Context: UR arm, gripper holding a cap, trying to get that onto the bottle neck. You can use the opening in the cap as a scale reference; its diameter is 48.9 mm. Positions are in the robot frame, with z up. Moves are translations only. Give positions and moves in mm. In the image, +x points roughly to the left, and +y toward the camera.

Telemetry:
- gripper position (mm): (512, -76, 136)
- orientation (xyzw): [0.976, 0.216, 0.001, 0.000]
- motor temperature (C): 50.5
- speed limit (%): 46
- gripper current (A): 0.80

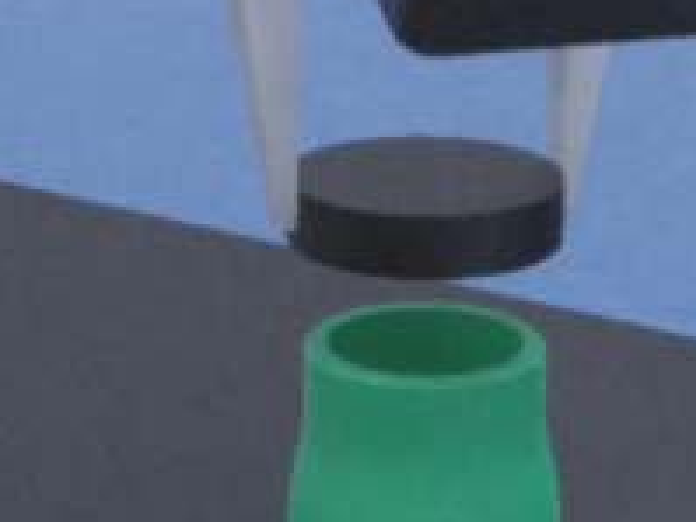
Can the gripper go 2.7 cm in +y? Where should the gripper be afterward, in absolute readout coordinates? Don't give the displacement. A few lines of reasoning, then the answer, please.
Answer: Now at (512, -76, 136)
Move by (0, 27, 0)
x: 512 + 0 = 512
y: -76 + 27 = -49
z: 136 + 0 = 136
Answer: (512, -49, 136)
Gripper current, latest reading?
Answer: 0.80 A
